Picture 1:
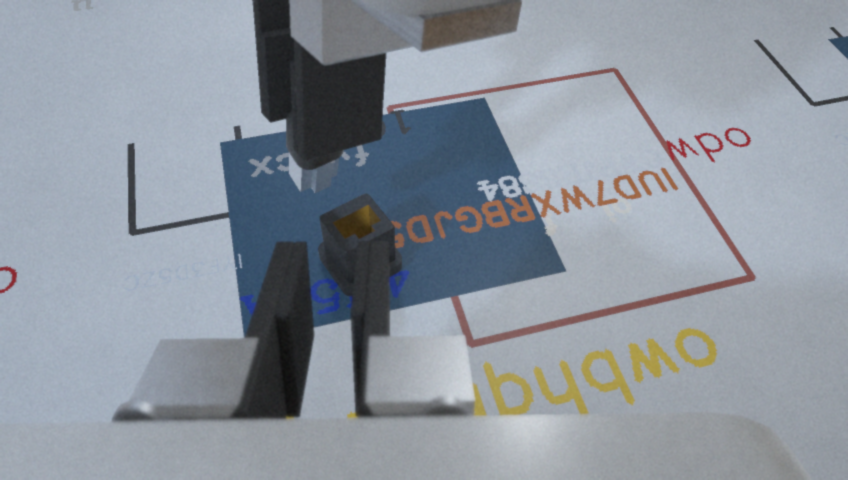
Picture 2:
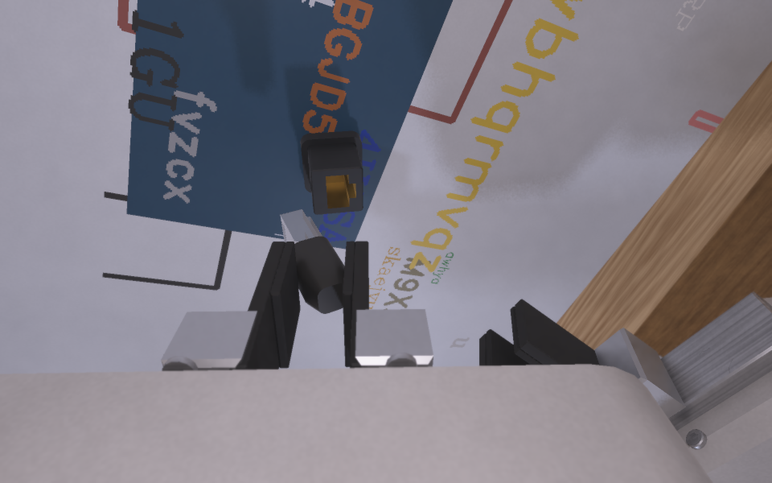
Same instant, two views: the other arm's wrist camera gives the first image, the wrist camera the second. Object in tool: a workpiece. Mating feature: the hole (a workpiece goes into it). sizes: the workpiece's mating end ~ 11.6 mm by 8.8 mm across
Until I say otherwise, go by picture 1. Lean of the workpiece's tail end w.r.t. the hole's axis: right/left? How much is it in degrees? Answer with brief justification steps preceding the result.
Tip at (313, 174)
10 mm back along its center line: (314, 157)
If it were straight, that would be at (308, 150)
The difference has a component of 4.6 px right
At about 3.74 px/mm, that's 4.6 / 3.74 = 1.2 mm
Its tail end leans asin(1.2 / 10) = 7° that way, so its tip points left
=> Right, 7°
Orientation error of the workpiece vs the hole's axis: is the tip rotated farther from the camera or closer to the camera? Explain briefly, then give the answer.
If it were straight, the workpiece would be seen about 42° from end-on
It's seen about 28° from end-on
Its tail end leans 42 - 28 = 14° closer to the camera, so its tip points farther from the camera
=> Farther
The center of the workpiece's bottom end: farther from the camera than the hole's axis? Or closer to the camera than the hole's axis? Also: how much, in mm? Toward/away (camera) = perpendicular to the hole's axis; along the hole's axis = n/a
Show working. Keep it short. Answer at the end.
Picture 1: tip at (313, 174), hole at (356, 221)
Picture 2: tip at (293, 227), hole at (337, 192)
Let g be the gap along the axis, d the offset away from picture 1's camera, and s the offset to the right in picture 1
s ≈ -10.5 mm
In picture 1 it looks 14.3 mm out along the axis: 0.61 g + 0.79 d + 0.04 s = 14.3
In picture 2 it looks 7.9 mm out along the axis: 0.56 g - 0.42 d - 0.71 s = 7.9
Solving: g = 9.4 mm, d = 11.4 mm
=> Farther, 11.4 mm
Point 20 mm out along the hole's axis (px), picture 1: (352, 175)
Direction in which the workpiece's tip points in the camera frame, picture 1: [-0.19, 0.39, 0.90]
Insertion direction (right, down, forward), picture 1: [-0.02, 0.58, 0.81]
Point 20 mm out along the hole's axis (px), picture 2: (345, 231)
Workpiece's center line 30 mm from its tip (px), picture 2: (329, 291)
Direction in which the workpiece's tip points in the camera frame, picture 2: [-0.44, -0.57, 0.69]
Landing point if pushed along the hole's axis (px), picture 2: (292, 209)
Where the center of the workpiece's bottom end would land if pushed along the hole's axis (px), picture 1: (316, 195)
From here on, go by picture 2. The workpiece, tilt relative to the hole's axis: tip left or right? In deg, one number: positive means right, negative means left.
-16
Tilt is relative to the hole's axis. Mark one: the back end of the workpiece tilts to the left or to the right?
right
